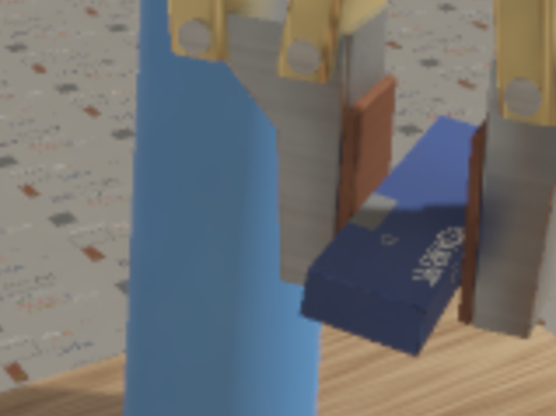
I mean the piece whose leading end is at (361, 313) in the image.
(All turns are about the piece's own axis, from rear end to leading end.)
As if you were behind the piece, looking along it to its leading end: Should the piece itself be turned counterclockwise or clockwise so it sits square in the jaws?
Clockwise
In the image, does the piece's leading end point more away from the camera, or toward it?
Toward
